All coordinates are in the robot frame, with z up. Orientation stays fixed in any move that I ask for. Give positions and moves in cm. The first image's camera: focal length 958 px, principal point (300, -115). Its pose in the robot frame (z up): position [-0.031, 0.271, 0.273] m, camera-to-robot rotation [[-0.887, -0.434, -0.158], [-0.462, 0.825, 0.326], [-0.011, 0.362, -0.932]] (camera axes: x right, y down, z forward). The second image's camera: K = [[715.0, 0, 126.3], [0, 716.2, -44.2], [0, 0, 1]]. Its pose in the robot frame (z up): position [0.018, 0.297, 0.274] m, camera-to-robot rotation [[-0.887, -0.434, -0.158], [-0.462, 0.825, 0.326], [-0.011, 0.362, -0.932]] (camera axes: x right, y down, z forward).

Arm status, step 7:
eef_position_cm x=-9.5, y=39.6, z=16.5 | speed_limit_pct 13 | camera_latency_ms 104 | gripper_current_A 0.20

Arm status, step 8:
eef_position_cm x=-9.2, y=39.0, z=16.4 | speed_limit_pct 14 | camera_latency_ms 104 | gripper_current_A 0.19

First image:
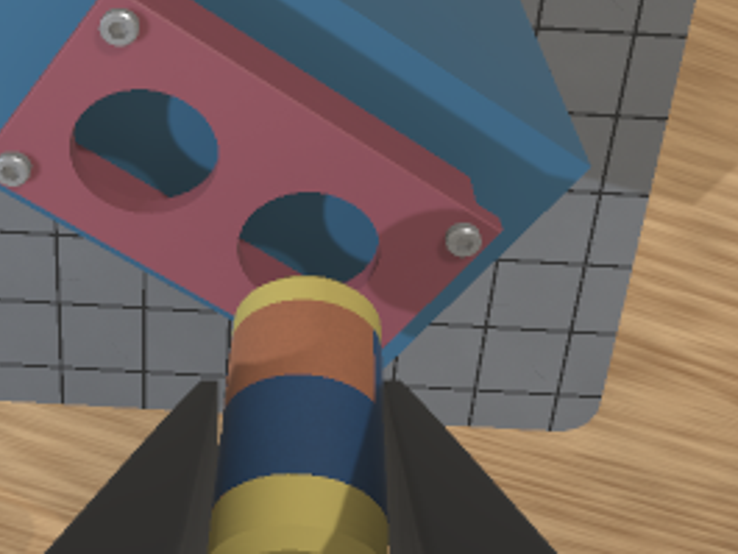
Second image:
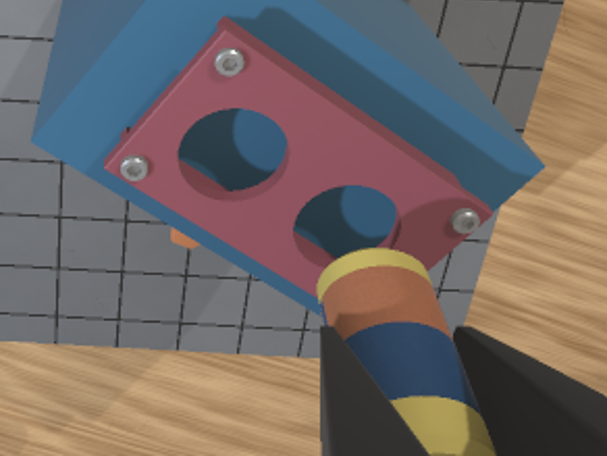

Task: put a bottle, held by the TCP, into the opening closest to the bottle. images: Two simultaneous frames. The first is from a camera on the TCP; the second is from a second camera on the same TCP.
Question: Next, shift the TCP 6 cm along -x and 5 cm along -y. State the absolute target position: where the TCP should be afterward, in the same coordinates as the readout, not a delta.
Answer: x=-15.2, y=34.0, z=16.4
